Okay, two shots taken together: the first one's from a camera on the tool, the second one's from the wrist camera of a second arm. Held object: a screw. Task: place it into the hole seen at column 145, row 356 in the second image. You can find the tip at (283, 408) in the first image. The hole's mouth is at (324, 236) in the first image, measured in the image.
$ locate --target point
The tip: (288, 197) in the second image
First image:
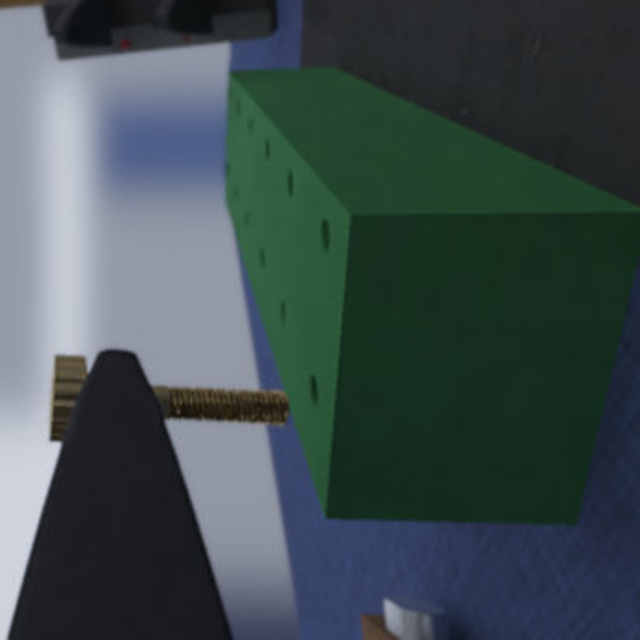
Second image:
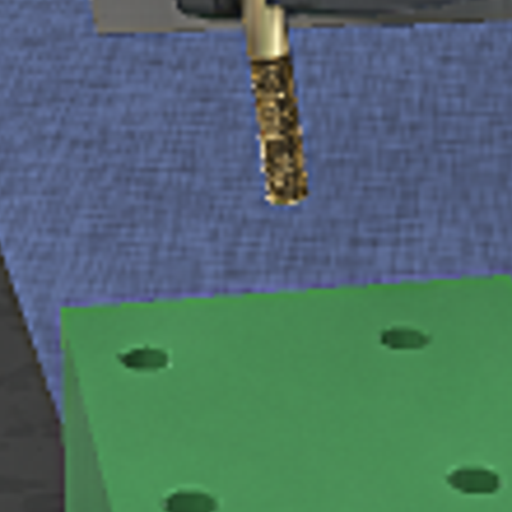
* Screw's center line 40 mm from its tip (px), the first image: (56, 397)
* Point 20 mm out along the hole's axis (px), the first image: (221, 236)
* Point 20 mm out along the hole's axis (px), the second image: (146, 221)
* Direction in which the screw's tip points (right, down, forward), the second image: [0.17, 0.86, 0.48]
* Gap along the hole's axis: 10.9 mm
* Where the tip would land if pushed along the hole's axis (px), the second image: (285, 267)
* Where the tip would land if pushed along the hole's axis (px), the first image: (346, 408)

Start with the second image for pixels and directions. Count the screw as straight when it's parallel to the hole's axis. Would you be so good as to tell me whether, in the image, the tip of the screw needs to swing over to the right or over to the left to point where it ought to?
It needs to swing 10° over to the left.

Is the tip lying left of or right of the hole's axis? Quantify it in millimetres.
Right, 19.0 mm

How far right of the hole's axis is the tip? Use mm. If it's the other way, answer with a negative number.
+19.0

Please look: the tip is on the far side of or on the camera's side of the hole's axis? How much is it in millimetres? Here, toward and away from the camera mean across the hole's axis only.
Far side, 26.3 mm

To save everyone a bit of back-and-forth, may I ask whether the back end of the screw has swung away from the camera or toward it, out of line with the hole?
Away
